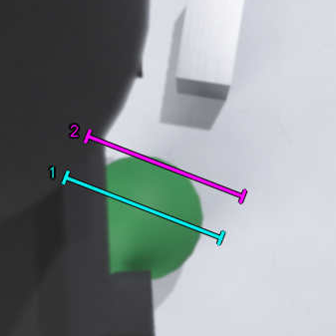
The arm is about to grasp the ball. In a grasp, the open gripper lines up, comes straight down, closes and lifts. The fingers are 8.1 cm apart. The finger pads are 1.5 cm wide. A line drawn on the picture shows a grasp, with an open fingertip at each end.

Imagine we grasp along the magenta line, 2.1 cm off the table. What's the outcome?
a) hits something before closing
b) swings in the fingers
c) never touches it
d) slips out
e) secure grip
d
